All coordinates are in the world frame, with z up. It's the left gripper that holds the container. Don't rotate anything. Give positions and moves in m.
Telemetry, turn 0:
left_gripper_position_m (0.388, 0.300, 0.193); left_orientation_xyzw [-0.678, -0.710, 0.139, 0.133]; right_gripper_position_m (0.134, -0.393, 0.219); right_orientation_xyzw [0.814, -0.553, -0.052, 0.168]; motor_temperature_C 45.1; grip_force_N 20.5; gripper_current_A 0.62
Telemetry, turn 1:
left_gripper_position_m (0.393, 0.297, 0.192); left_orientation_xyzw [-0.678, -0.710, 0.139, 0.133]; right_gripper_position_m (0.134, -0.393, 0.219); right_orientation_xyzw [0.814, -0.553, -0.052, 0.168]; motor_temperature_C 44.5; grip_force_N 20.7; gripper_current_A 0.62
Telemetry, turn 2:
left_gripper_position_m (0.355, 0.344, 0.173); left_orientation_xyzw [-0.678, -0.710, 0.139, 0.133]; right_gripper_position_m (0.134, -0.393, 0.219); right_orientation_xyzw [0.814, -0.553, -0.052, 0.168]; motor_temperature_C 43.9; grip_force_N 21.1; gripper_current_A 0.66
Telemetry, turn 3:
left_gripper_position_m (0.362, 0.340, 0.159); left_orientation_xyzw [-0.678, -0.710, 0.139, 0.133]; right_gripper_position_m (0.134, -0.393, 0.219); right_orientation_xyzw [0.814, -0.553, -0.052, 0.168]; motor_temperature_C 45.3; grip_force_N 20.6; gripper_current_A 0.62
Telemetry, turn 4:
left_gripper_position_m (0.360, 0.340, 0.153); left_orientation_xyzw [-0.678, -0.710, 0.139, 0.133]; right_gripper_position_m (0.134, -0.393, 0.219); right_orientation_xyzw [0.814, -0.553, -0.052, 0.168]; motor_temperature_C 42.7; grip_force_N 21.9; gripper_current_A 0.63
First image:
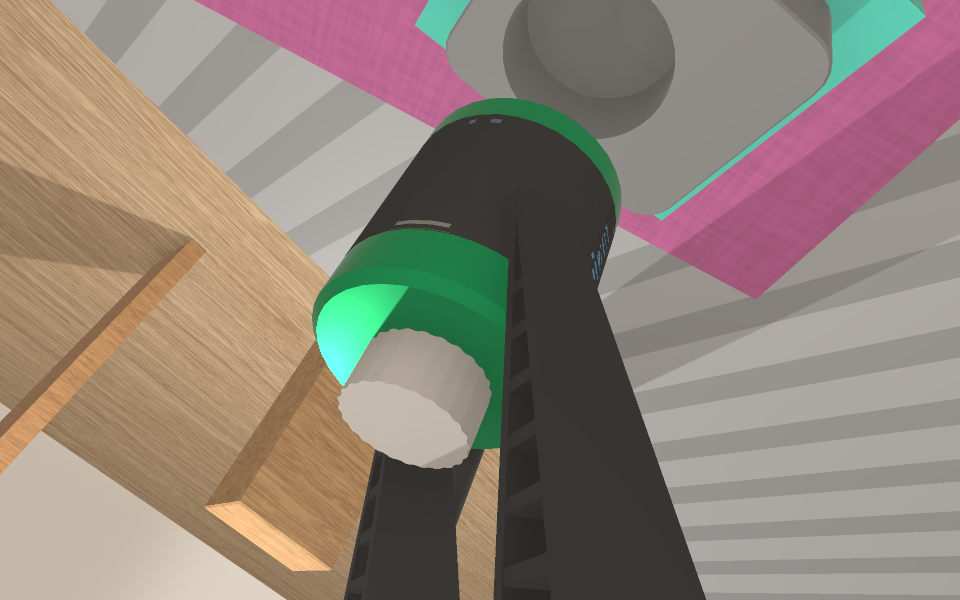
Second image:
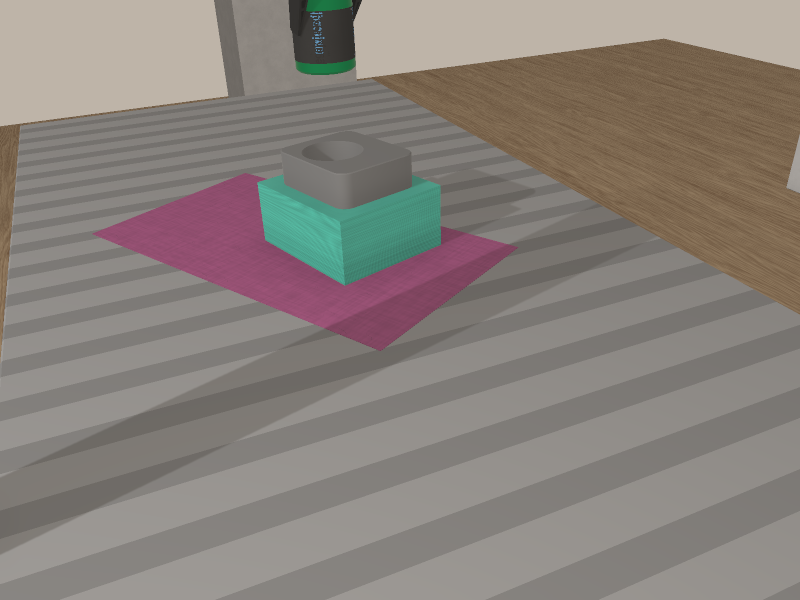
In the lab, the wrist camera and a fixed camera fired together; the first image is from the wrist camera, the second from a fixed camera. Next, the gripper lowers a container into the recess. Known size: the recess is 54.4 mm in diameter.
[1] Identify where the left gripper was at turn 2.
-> (0.355, 0.344, 0.173)
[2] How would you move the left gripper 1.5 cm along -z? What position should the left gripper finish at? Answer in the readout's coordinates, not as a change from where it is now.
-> (0.360, 0.340, 0.138)
